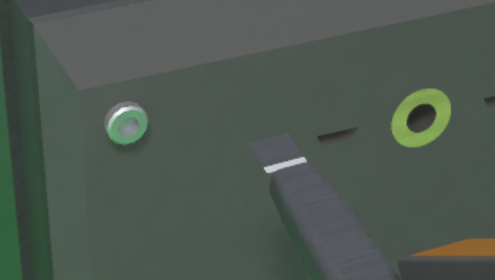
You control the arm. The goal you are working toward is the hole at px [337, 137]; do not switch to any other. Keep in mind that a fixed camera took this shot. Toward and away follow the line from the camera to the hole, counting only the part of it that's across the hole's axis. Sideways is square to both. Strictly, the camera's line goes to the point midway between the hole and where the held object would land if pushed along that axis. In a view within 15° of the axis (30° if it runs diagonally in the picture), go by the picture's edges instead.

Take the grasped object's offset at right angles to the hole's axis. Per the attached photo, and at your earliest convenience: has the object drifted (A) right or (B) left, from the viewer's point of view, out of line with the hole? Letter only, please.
B

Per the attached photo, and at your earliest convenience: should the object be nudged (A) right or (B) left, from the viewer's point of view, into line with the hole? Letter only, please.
A

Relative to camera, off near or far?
Near

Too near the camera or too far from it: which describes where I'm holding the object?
Too near the camera.

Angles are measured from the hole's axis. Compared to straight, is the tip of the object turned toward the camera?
Yes

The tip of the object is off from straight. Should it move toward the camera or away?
away

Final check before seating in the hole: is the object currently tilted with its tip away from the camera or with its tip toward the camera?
It is tilted with its tip 11° toward the camera.
